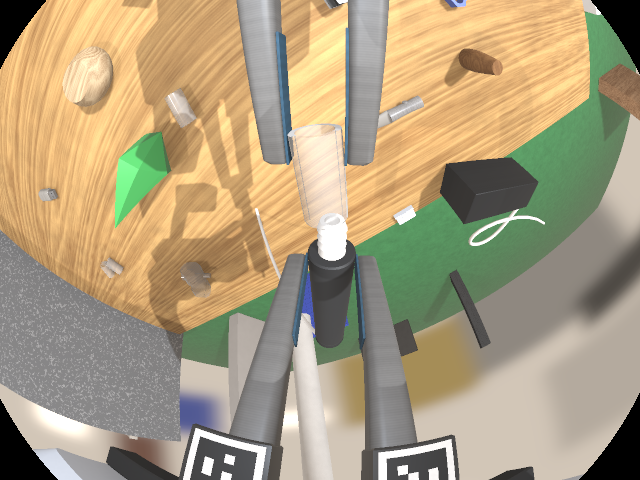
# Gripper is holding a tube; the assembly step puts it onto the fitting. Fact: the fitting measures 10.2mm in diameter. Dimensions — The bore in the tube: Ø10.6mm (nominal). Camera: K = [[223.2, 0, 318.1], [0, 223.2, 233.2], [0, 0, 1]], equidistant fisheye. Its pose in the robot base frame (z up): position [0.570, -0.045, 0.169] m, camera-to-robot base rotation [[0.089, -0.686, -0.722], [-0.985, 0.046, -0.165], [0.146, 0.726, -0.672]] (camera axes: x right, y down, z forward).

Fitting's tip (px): x=332, y=220
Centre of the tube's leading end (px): x=326, y=215
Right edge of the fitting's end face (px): x=344, y=220
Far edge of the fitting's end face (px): x=332, y=213
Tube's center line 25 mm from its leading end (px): x=315, y=138
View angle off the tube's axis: 54°
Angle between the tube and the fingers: 6°
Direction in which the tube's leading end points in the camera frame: [0.12, 0.75, 0.65]
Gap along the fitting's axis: 2 mm
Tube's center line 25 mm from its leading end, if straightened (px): x=325, y=137
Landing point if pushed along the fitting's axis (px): x=326, y=221

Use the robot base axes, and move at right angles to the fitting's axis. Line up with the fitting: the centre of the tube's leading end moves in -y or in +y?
-y

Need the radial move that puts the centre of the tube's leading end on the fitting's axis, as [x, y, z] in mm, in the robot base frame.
[0.2, -2.0, -0.1]

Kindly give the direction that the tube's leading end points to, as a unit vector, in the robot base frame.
[-0.97, -0.19, 0.13]

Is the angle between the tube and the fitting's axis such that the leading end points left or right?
Right

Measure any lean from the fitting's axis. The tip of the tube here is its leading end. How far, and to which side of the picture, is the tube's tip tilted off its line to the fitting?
6° to the right

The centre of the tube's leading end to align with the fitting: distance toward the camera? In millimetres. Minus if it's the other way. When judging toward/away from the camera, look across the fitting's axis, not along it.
0

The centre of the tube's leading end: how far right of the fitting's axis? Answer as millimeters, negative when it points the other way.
-2

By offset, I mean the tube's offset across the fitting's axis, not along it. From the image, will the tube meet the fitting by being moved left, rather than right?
No
